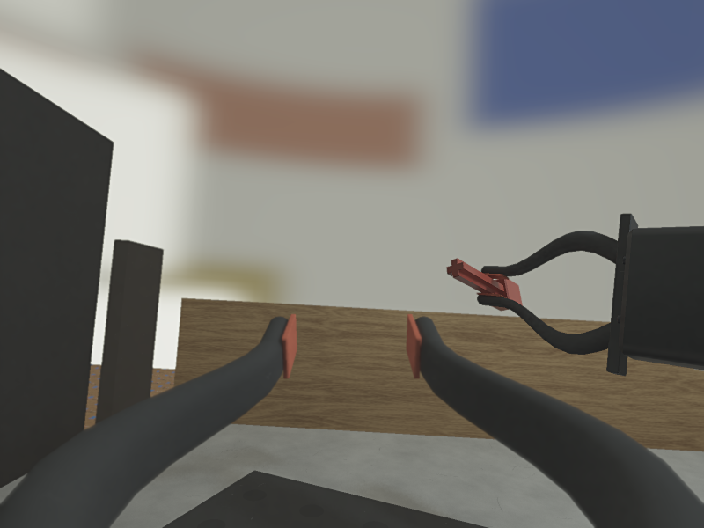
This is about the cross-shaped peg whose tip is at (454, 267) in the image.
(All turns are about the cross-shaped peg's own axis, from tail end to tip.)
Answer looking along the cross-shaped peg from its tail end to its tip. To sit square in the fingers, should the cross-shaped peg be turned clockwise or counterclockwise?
Counterclockwise
